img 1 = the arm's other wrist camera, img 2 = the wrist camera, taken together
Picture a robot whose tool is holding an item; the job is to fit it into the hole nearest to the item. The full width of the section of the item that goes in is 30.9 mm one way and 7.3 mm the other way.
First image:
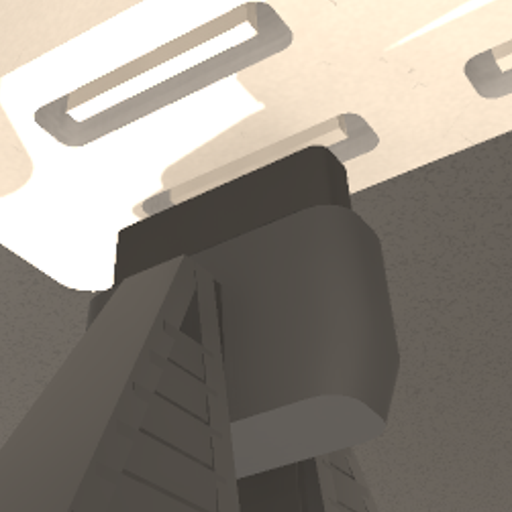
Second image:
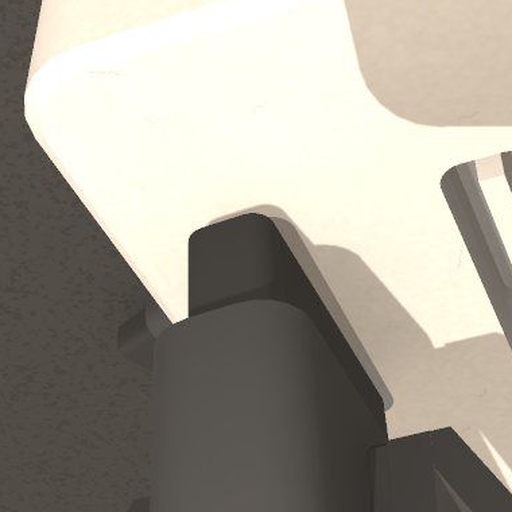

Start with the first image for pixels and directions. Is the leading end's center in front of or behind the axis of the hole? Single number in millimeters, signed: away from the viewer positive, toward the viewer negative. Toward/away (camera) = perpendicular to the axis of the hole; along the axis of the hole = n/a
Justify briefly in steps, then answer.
The first image: leading end at (227, 203), hole at (256, 175)
The second image: leading end at (293, 326), hole at (306, 329)
Let g be the gap along the axis, d the offset away from the first image's camera, and s the offset to the right in the first image
s ≈ -3.8 mm
In the first image it looks 3.2 mm out along the axis: 0.78 g + 0.62 d + 0.01 s = 3.2
In the second image it looks -1.1 mm across the axis (right is positive): -0.98 d - 0.2 s = -1.1
Solving: g = 2.6 mm, d = 1.9 mm
Answer: 1.9
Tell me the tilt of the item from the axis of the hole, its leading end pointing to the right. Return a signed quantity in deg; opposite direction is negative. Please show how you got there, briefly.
Leading end at (227, 203)
20 mm back along its center line: (229, 350)
If it were straight, that would be at (234, 352)
The difference has a component of 4.1 px to the left
At about 9.29 px/mm, that's 4.1 / 9.29 = 0.4 mm
Its rear end leans asin(0.4 / 20) = 1° that way, so its leading end points to the right
Answer: 1
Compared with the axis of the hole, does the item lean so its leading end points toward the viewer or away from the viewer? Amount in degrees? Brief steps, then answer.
If it were straight, the item would be seen about 53° from end-on
It's seen about 51° from end-on
Its rear end leans 53 - 51 = 2° toward the viewer, so its leading end points away from the viewer
Answer: away, 2°
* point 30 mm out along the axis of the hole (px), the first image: (273, 409)
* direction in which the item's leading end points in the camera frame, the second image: [-0.06, -0.68, 0.73]
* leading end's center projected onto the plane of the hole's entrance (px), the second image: (292, 302)
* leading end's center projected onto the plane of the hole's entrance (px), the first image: (226, 186)
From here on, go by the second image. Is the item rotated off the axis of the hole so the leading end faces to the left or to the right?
left
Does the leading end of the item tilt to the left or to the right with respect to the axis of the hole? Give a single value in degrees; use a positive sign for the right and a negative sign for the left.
-2
